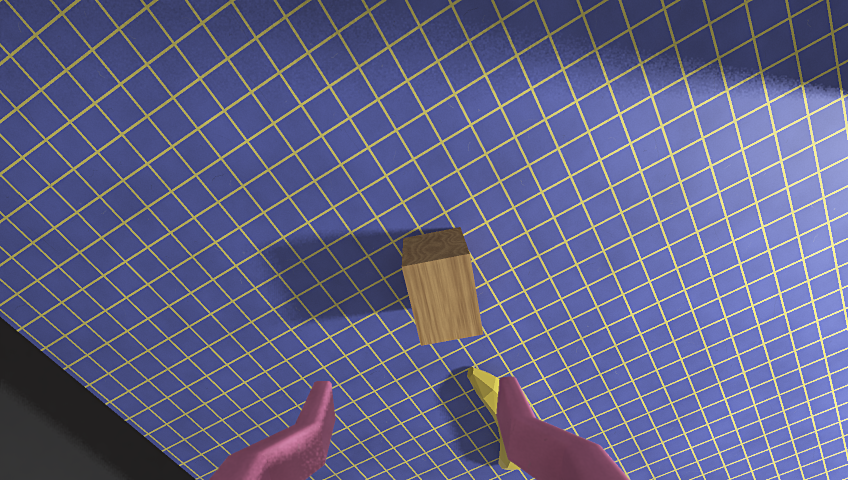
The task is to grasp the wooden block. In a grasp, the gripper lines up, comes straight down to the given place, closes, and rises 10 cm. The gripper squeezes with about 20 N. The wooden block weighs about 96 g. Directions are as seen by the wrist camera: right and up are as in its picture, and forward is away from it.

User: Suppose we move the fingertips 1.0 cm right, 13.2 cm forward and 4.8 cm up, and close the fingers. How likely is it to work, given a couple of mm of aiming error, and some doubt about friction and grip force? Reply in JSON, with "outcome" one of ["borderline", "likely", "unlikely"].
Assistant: {"outcome": "likely"}
